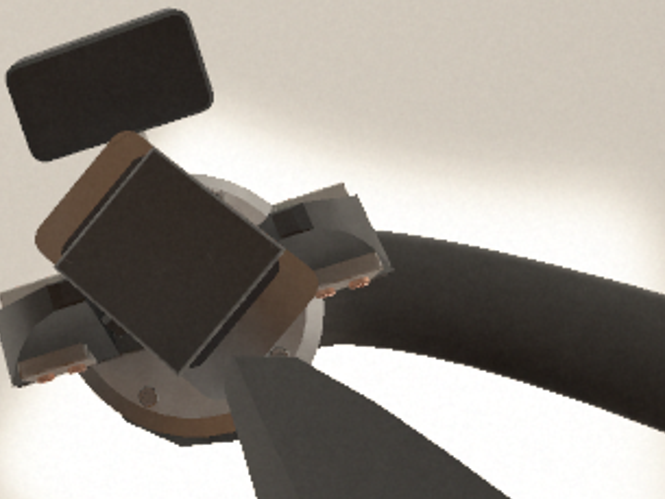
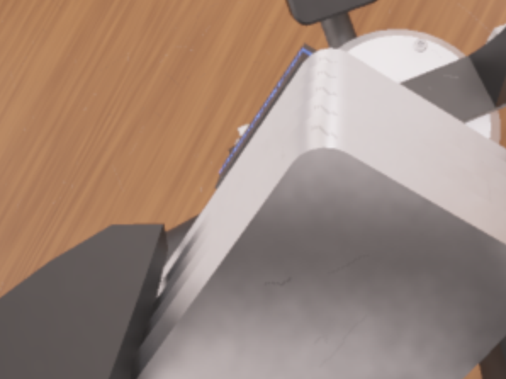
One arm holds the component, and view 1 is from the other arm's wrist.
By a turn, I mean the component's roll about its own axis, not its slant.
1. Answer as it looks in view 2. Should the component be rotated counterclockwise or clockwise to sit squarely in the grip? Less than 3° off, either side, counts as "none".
counterclockwise
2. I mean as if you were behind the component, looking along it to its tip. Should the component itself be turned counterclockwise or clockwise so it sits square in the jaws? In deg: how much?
counterclockwise, 32°
